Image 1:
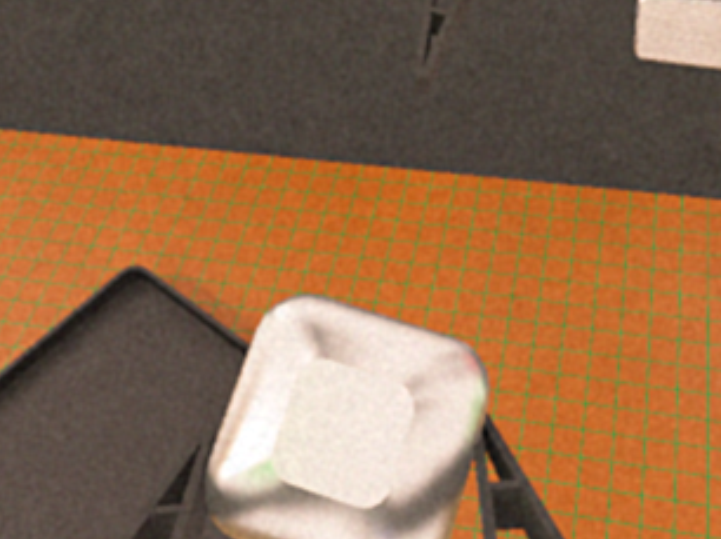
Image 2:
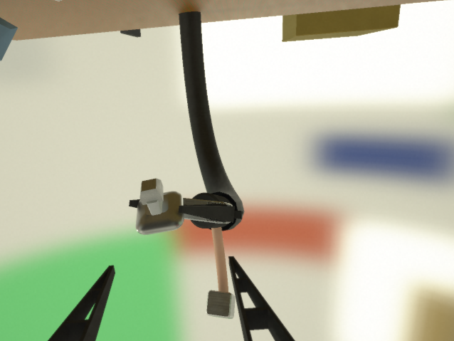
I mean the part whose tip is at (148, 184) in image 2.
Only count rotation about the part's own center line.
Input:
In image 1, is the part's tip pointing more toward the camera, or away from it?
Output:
Away

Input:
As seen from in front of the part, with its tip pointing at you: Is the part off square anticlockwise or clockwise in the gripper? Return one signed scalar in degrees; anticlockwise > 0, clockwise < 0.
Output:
22

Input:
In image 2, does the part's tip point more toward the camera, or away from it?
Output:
Toward

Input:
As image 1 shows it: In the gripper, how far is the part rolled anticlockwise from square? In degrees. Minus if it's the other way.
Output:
-22

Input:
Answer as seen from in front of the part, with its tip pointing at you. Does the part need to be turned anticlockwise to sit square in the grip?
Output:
No
